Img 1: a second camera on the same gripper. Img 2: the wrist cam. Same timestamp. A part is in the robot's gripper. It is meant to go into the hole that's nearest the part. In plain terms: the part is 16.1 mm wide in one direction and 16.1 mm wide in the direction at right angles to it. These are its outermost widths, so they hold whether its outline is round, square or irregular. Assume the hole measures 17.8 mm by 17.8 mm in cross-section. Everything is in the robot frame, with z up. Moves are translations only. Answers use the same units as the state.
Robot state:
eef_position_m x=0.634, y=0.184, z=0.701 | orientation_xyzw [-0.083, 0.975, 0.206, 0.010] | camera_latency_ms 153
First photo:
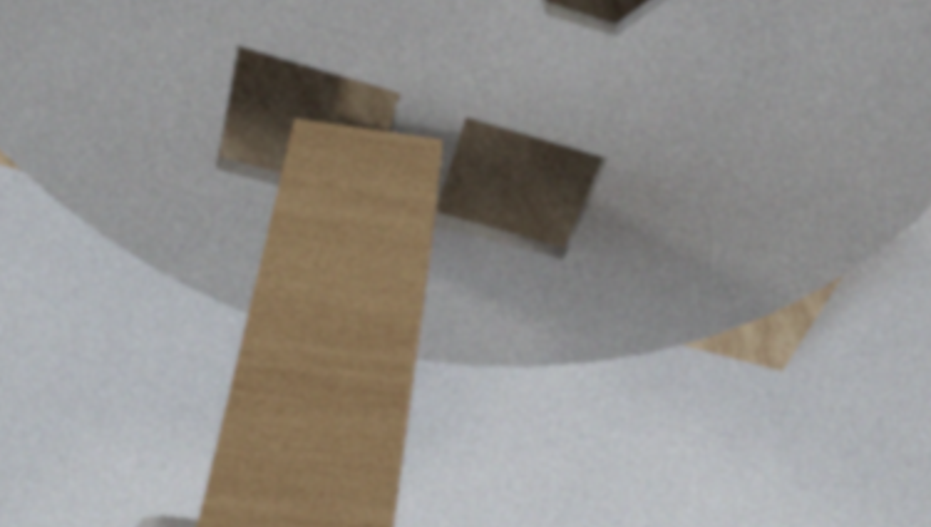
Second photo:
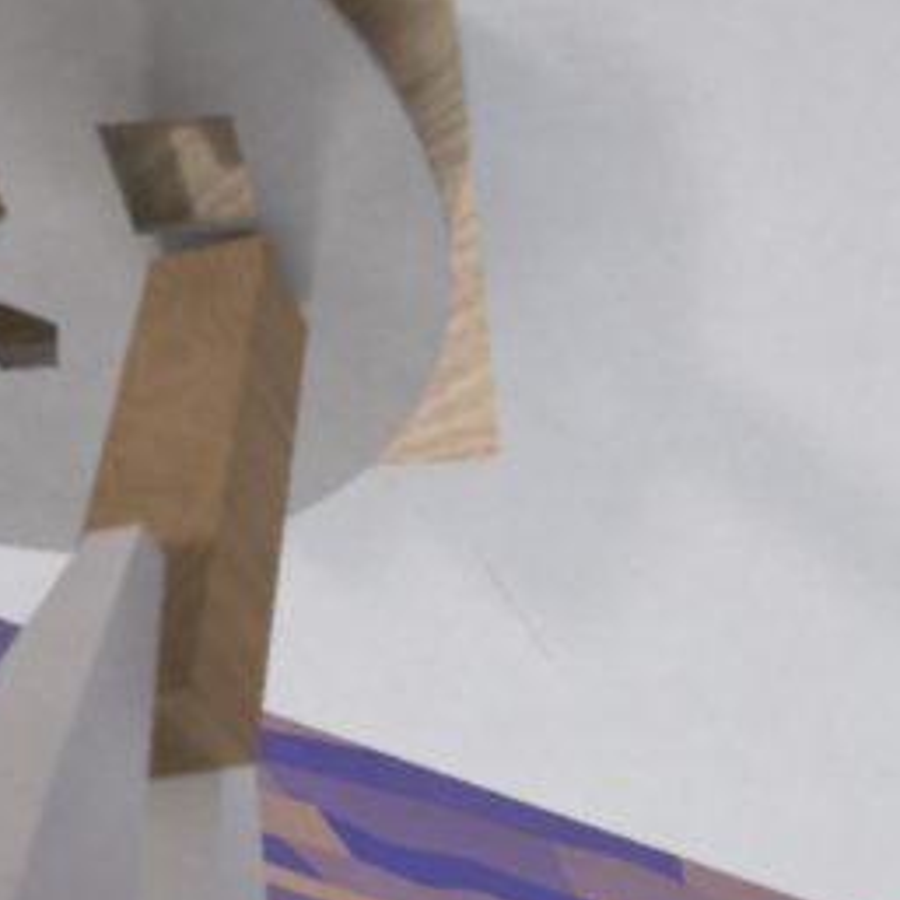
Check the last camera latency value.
153 ms
